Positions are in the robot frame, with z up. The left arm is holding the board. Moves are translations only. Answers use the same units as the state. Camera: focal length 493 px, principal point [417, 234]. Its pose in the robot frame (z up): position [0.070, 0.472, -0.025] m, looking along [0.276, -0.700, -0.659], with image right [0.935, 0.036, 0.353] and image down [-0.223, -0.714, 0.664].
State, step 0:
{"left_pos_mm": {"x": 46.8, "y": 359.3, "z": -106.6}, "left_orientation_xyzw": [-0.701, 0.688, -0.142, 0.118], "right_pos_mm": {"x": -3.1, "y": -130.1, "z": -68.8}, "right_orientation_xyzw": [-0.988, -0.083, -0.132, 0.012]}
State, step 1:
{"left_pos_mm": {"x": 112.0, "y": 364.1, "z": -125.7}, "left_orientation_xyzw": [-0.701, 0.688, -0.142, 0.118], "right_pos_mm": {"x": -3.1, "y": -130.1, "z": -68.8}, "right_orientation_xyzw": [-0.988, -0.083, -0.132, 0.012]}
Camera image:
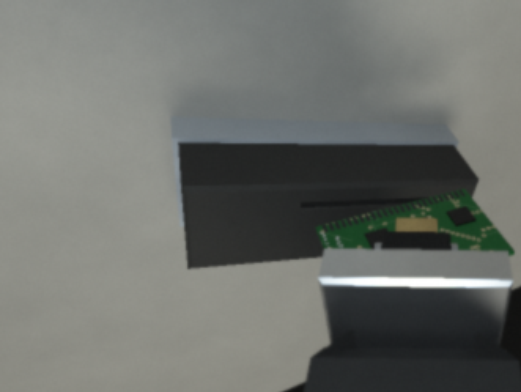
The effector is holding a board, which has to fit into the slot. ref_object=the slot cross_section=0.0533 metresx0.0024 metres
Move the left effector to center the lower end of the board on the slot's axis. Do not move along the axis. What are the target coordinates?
{"x": 110.0, "y": 356.4, "z": -125.7}
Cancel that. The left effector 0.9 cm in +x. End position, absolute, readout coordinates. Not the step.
{"x": 121.0, "y": 364.1, "z": -125.7}
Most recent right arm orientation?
[-0.988, -0.083, -0.132, 0.012]
